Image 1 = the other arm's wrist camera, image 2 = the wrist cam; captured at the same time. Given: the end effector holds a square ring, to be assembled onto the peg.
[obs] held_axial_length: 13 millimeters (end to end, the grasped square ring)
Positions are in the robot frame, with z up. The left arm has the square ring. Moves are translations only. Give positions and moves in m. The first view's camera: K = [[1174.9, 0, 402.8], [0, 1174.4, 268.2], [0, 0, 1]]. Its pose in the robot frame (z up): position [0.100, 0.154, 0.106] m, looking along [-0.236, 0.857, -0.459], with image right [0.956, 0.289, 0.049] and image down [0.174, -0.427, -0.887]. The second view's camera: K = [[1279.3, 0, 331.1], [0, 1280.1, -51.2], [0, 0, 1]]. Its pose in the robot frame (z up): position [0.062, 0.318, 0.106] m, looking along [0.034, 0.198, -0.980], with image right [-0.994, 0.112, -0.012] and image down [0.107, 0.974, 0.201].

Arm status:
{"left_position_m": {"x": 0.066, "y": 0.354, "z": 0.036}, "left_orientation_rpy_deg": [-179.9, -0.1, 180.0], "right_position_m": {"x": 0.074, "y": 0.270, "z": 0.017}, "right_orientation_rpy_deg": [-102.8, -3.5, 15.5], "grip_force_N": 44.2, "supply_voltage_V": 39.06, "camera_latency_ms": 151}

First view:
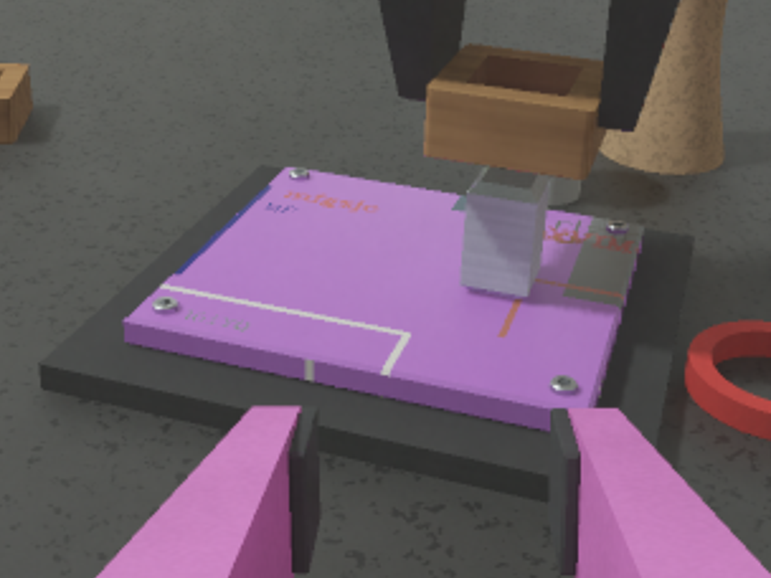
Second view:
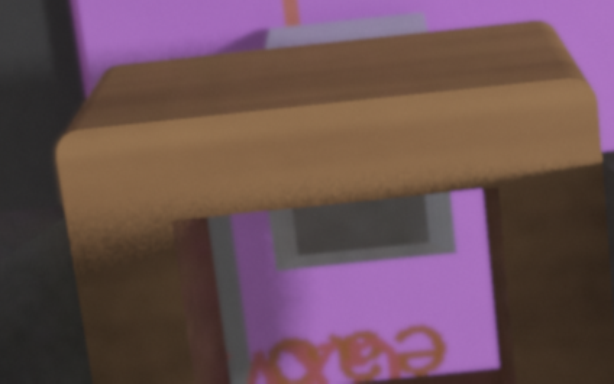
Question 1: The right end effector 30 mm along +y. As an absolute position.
{"x": 0.074, "y": 0.300, "z": 0.017}

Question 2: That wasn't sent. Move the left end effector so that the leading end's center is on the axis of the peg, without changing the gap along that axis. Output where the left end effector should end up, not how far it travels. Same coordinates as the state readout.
{"x": 0.065, "y": 0.352, "z": 0.036}

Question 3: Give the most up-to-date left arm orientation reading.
[-179.9, -0.1, 180.0]
